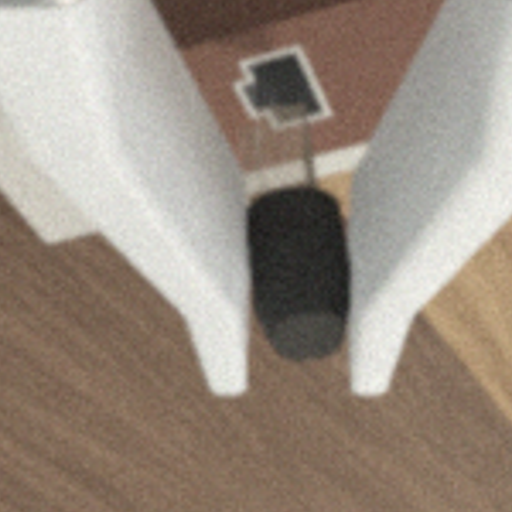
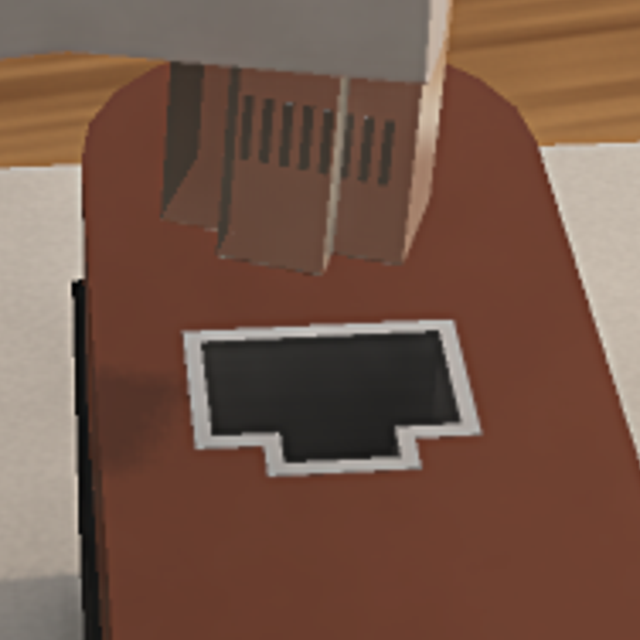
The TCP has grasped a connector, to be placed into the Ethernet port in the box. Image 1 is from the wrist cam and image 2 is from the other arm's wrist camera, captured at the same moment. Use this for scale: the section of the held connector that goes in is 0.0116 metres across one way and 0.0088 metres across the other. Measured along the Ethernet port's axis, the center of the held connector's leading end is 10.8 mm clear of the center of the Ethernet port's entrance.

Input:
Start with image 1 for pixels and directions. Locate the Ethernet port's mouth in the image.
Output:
(286, 89)

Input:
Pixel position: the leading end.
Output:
(279, 135)

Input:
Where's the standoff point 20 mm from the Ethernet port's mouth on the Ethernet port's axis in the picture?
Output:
(285, 195)

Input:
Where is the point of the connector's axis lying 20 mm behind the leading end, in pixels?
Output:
(297, 253)

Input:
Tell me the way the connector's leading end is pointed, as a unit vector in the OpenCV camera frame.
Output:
[-0.12, -0.82, 0.56]

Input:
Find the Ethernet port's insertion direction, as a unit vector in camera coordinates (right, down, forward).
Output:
[0.00, -0.81, 0.58]

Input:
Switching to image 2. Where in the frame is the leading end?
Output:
(296, 212)

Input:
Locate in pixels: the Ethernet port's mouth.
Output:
(328, 382)

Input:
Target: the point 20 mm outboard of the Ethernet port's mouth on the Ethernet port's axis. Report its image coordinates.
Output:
(342, 45)

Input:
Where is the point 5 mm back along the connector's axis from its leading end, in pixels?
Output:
(305, 120)

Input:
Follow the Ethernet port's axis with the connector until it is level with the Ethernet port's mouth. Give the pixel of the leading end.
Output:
(291, 387)

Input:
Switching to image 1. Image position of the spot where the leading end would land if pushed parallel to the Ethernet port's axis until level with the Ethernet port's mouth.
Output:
(280, 80)

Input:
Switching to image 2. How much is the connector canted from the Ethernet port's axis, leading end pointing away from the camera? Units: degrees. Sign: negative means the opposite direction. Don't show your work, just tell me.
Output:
-6

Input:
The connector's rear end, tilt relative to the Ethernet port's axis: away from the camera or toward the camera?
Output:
Away

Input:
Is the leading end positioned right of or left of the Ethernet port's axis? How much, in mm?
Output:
1.9 mm left

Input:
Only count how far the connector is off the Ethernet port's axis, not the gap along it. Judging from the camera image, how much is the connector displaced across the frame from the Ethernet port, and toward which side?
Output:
1.9 mm toward the left

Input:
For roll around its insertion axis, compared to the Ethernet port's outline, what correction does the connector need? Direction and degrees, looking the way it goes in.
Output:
Counterclockwise 20°

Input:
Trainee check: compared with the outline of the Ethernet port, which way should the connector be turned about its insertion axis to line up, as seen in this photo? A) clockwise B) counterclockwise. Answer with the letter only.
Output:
B

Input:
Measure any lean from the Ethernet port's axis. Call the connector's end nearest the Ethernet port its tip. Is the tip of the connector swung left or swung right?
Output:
It's swung left.

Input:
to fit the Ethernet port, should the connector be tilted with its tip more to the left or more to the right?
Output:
right
